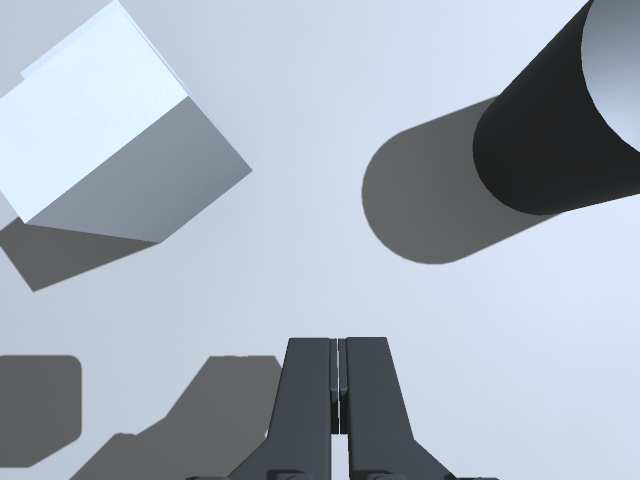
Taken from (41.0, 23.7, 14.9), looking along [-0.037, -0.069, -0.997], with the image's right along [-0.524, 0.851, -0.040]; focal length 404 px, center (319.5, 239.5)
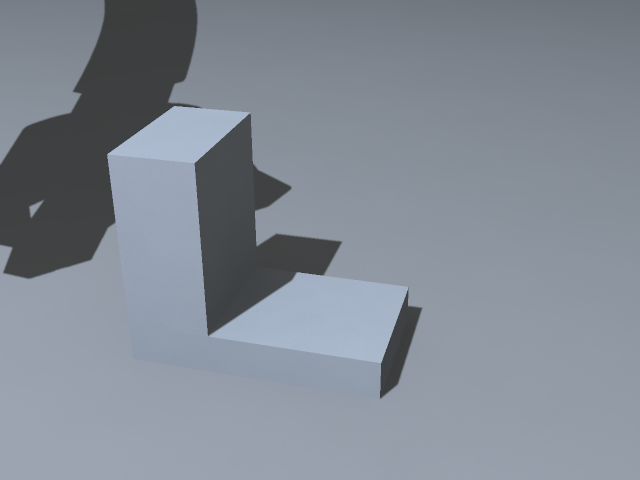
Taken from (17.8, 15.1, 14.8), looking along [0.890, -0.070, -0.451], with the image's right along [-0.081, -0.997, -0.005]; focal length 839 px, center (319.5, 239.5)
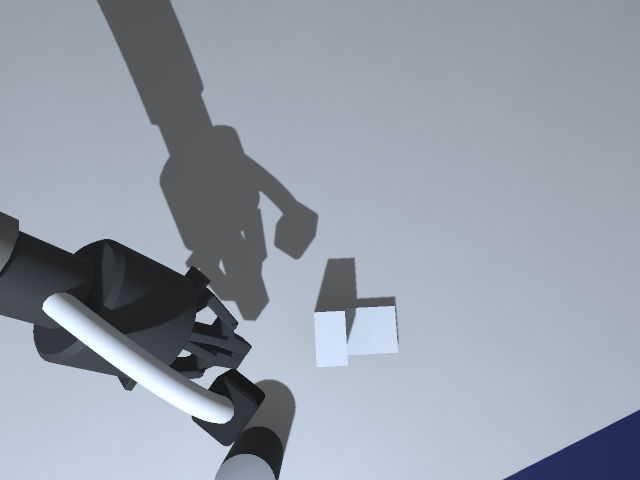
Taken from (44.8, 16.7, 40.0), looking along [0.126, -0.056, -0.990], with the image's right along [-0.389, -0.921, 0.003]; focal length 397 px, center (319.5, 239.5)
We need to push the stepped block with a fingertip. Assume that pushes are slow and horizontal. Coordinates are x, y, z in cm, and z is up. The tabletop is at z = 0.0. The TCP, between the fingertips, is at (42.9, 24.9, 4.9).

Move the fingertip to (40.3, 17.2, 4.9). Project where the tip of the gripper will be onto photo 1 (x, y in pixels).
(137, 110)

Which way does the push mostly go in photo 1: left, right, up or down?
up

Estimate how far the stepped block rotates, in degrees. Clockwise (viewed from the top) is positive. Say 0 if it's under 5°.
-9
